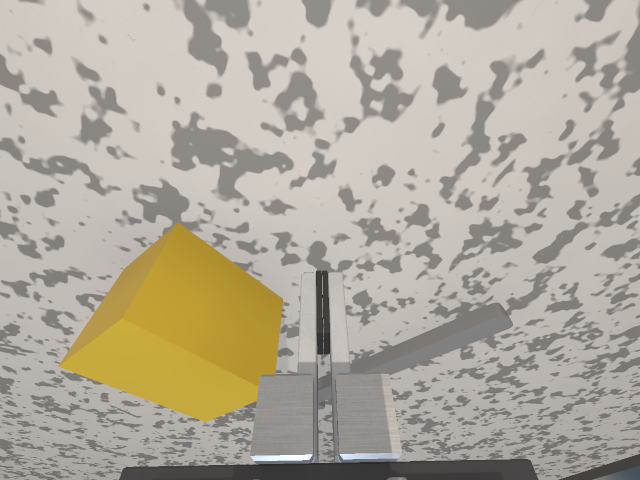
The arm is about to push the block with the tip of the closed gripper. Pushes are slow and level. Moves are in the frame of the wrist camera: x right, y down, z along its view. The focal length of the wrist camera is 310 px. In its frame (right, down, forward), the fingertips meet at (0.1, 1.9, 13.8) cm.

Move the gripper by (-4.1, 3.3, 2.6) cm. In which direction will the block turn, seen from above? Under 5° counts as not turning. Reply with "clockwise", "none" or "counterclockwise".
clockwise

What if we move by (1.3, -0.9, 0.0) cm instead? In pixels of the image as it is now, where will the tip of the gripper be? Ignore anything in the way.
(351, 263)

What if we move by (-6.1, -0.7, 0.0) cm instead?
(185, 267)
